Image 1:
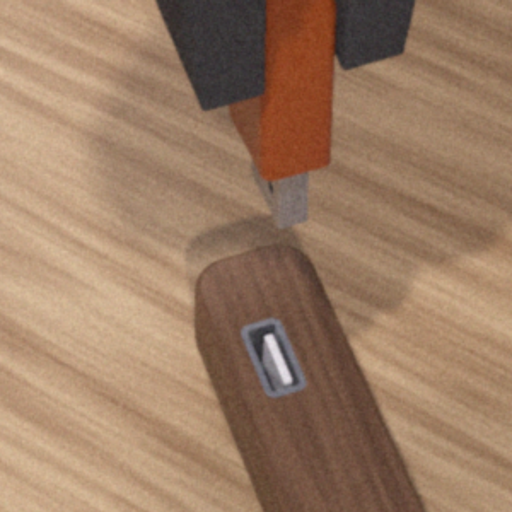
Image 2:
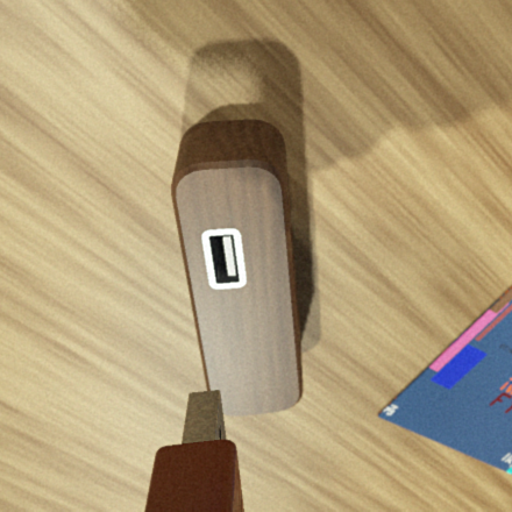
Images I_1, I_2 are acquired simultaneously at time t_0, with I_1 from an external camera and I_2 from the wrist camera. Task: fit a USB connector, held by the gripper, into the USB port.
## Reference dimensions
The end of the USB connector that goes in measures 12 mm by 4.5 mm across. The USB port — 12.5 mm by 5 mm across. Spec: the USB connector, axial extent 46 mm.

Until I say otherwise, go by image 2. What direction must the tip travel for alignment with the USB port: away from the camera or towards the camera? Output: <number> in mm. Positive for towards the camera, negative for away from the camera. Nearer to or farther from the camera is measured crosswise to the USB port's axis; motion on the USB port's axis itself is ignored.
-2.6
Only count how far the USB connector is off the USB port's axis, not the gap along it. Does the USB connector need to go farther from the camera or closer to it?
Farther from the camera, by 2.6 mm.
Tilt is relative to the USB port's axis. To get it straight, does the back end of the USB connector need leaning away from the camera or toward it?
Away from the camera
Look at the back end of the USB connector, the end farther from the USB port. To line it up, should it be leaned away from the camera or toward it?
Away
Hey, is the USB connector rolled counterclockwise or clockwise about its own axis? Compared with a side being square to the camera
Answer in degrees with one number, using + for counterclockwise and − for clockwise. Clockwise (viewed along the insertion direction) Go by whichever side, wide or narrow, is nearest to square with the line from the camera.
11
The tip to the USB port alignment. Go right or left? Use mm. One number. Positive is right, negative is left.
0.3
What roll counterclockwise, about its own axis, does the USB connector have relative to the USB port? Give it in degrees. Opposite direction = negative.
0
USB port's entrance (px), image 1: [273, 357]
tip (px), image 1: [279, 198]
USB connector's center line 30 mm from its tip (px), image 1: [279, 40]
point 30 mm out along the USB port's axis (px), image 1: [280, 257]
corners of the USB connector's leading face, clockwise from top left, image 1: [251, 174], [279, 166], [308, 222], [279, 230]
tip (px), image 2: [208, 422]
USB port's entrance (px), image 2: [224, 259]
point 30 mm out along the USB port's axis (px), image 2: [214, 374]
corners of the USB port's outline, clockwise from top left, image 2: [207, 235], [234, 233], [240, 282], [215, 284]
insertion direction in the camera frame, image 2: [-0.14, -0.54, 0.83]
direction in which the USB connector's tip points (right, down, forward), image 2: [-0.15, -0.41, 0.90]
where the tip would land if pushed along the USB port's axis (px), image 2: [224, 249]
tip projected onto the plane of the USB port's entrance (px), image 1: [268, 344]
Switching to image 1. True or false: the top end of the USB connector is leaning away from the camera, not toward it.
True
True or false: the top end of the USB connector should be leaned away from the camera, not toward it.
False
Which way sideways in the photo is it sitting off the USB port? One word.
left
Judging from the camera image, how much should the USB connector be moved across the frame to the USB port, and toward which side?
0.9 mm toward the right
